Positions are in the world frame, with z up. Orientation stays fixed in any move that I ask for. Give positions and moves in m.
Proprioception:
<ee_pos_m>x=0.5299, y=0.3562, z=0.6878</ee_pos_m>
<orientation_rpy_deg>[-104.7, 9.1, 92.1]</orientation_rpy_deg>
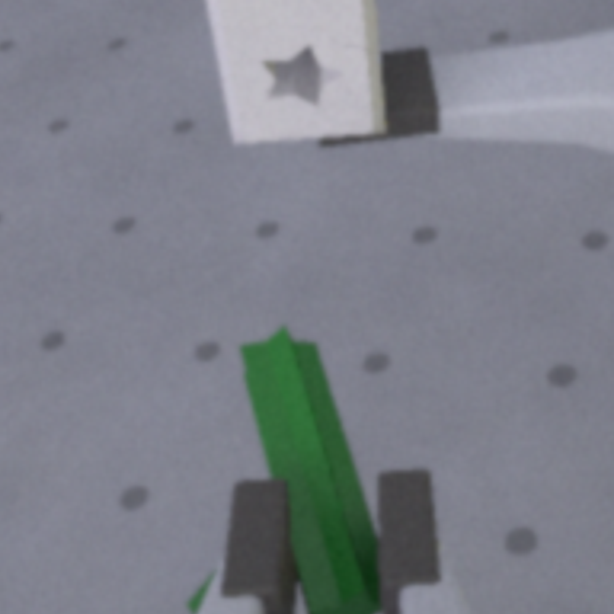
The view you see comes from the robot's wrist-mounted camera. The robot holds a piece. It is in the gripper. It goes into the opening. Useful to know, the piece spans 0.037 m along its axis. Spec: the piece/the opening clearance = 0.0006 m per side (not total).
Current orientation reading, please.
[-104.7, 9.1, 92.1]
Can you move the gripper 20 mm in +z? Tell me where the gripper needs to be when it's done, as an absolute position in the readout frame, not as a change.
x=0.5299, y=0.3562, z=0.7078
